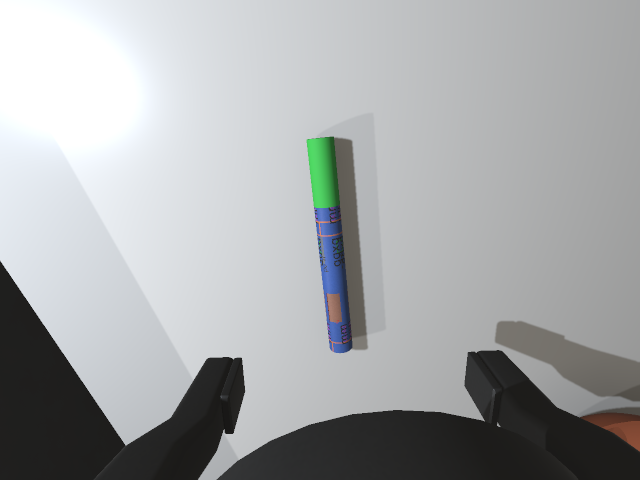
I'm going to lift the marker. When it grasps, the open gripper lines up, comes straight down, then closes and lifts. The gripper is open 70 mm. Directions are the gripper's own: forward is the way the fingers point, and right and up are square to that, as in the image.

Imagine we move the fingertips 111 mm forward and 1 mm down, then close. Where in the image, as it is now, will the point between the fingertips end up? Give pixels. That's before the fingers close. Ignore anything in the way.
[337, 258]

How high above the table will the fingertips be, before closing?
19 mm

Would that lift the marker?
No.
